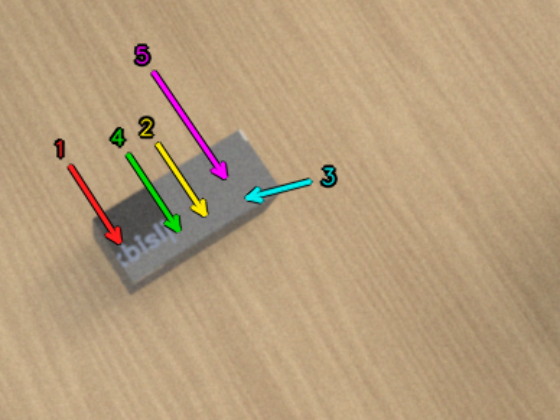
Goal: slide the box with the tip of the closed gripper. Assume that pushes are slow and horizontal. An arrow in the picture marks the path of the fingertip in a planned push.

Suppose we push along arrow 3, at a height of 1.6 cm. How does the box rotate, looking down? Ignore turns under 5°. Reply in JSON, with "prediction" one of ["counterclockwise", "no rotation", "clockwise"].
{"prediction": "no rotation"}

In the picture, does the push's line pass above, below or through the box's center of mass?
Through it

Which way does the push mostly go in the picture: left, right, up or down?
left
